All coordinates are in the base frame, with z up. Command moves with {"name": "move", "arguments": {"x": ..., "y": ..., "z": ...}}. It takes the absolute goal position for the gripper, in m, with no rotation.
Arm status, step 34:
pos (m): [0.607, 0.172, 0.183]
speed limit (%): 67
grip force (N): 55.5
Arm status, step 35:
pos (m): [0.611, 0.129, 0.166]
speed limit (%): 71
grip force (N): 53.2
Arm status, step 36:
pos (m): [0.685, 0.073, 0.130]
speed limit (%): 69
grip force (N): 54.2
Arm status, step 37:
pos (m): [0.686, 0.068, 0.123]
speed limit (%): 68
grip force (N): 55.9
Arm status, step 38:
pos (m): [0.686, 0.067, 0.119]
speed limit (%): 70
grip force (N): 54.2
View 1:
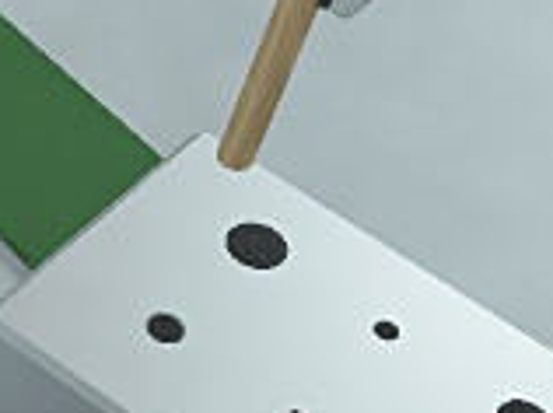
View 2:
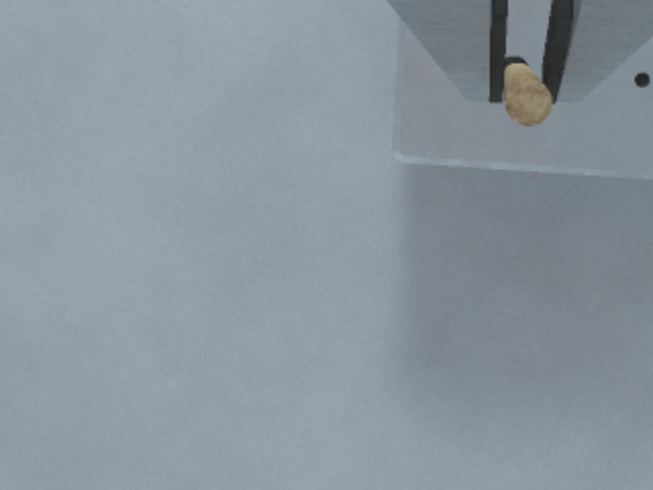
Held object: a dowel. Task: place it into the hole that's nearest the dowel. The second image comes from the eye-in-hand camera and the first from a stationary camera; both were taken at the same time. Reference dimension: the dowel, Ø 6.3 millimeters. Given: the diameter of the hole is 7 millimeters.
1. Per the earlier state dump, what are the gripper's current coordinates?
[0.686, 0.067, 0.119]
